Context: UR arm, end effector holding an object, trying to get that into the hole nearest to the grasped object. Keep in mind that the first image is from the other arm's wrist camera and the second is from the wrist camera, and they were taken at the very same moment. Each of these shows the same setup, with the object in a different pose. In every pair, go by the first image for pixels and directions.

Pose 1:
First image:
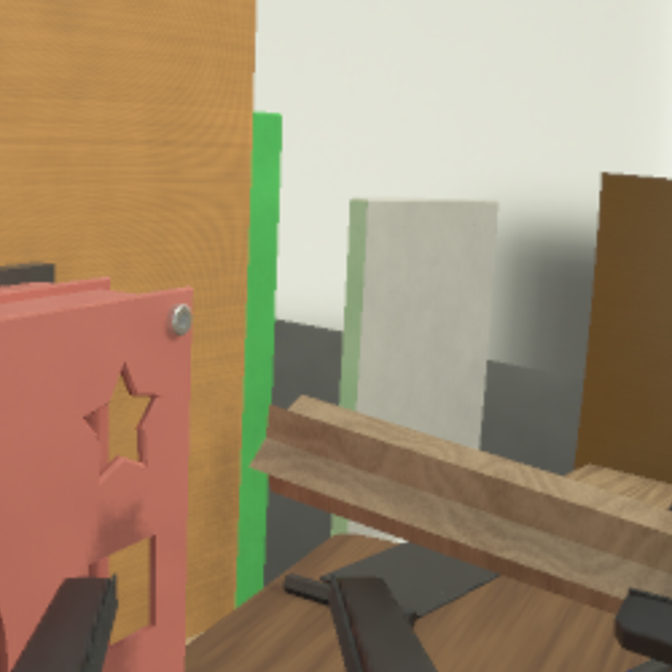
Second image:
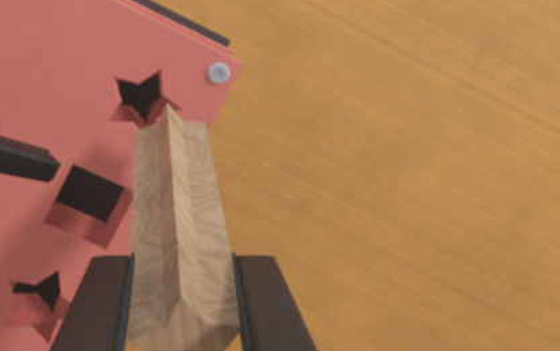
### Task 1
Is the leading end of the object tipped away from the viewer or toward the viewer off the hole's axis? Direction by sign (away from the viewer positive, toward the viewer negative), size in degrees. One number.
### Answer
-2
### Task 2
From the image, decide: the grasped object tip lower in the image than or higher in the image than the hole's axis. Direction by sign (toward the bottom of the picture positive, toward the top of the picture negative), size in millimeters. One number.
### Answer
-3.2

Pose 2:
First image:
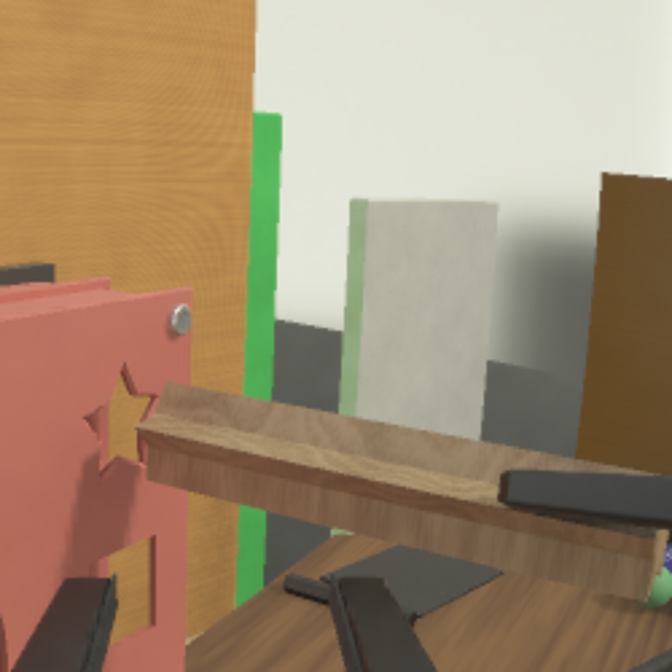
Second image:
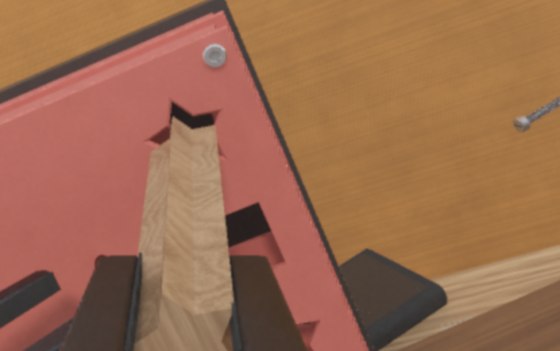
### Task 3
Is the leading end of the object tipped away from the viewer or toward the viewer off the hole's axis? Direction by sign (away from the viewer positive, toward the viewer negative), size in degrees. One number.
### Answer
0
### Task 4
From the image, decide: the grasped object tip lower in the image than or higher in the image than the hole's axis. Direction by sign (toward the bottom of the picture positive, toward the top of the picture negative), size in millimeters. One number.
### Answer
-0.5

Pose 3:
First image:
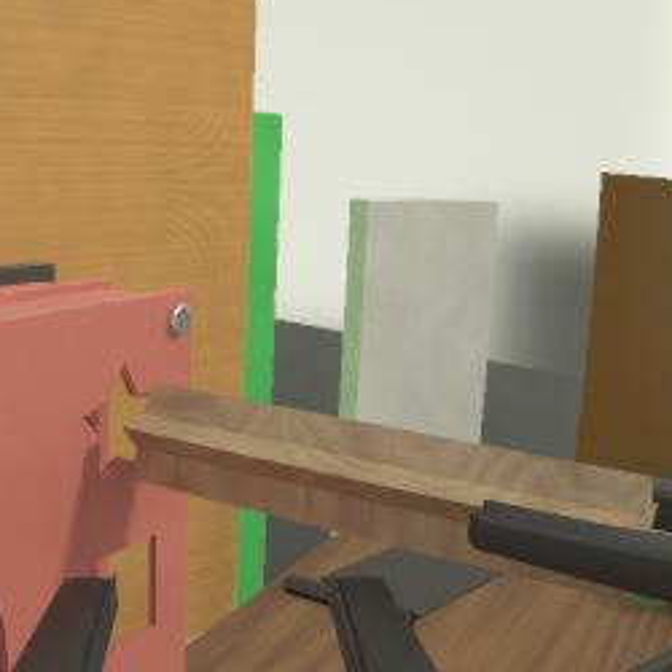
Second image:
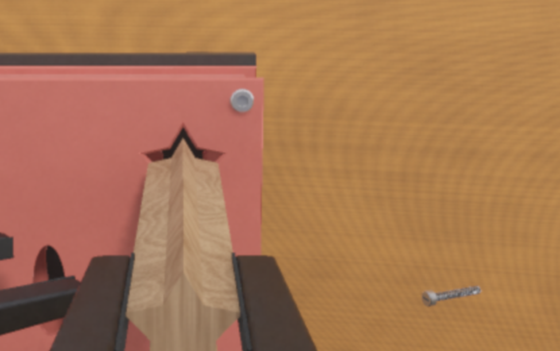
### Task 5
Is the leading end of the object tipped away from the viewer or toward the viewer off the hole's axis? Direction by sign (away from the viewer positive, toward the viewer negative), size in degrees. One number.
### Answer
0
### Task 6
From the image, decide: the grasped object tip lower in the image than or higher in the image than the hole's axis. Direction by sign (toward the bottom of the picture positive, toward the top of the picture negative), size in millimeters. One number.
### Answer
0.0
